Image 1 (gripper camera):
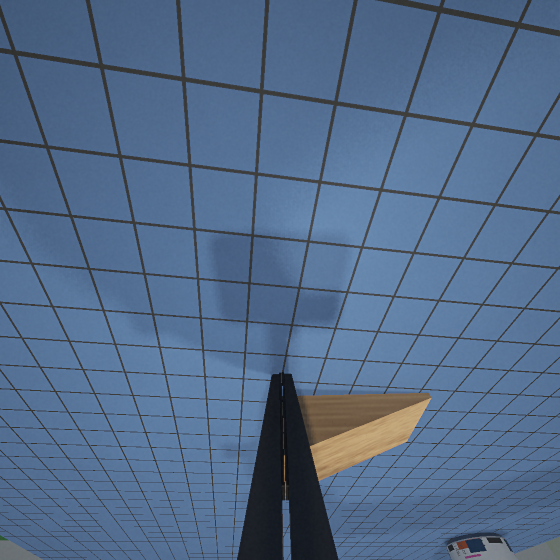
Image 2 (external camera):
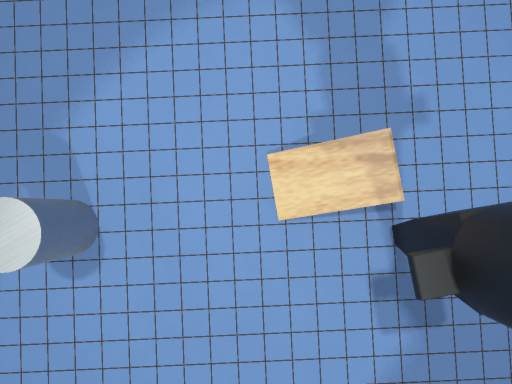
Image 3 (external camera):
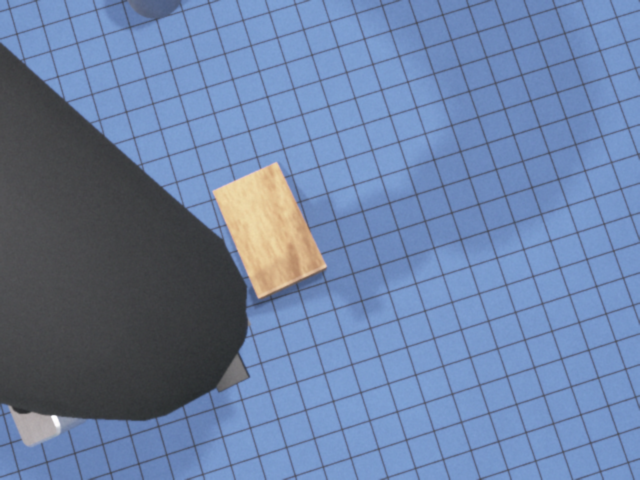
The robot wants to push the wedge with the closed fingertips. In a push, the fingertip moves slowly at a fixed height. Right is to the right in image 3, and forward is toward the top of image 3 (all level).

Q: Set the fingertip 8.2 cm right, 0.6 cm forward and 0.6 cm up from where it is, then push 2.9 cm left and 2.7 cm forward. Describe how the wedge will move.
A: It slides along with almost no turn.
